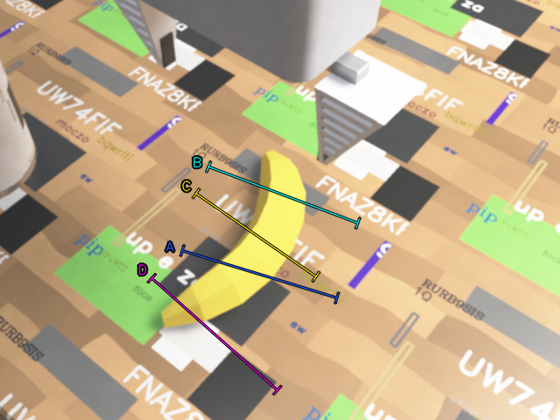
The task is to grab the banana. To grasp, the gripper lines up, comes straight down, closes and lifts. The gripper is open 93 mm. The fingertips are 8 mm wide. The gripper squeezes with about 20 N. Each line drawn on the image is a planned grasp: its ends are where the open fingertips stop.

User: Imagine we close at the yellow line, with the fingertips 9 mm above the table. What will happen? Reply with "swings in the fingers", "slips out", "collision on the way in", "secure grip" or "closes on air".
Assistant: secure grip
